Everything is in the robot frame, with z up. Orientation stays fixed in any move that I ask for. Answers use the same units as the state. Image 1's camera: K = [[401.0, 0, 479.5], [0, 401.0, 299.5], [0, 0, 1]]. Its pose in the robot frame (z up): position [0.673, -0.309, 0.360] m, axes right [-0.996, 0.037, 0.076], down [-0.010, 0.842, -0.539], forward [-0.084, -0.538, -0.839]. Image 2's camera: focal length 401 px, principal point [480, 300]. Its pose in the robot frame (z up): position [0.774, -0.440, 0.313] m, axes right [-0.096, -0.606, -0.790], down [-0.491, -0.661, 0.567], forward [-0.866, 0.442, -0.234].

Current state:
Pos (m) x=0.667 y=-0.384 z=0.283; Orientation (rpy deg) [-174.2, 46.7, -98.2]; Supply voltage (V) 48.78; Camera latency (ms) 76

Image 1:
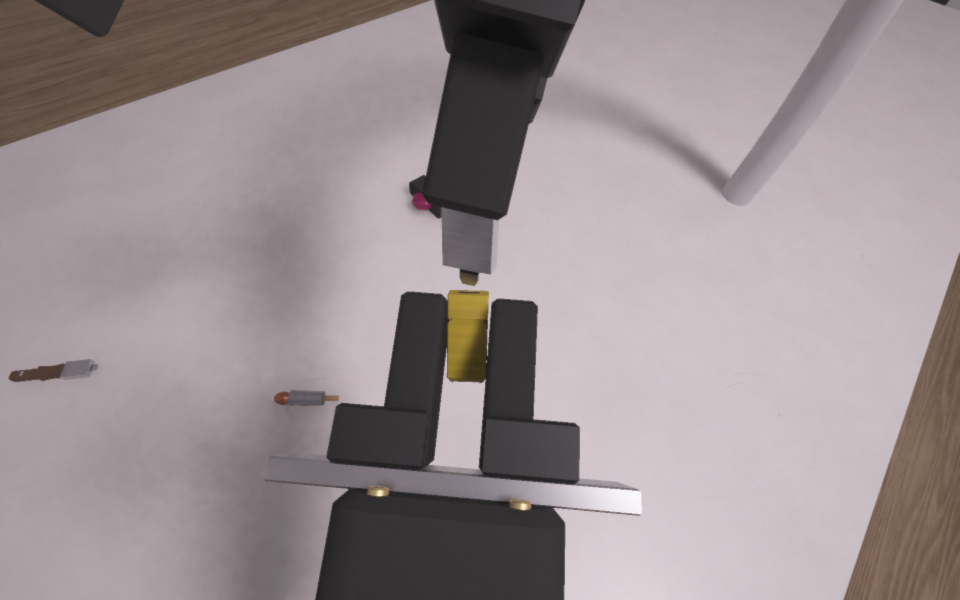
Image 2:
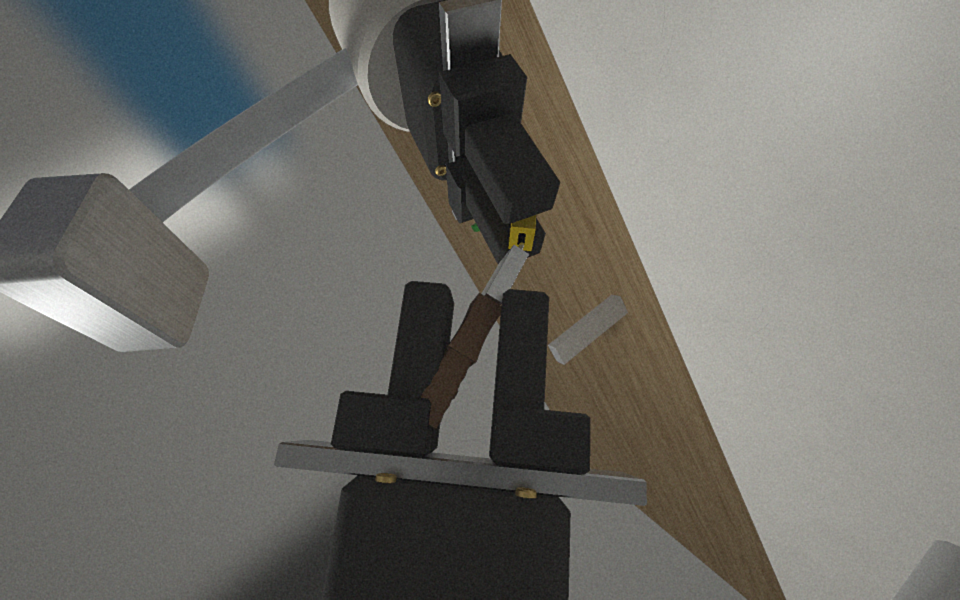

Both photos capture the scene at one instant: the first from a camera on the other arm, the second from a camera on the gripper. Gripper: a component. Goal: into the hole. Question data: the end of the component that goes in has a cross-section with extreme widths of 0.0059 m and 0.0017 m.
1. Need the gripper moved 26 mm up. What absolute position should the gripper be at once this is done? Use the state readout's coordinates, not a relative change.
x=0.667 y=-0.384 z=0.309
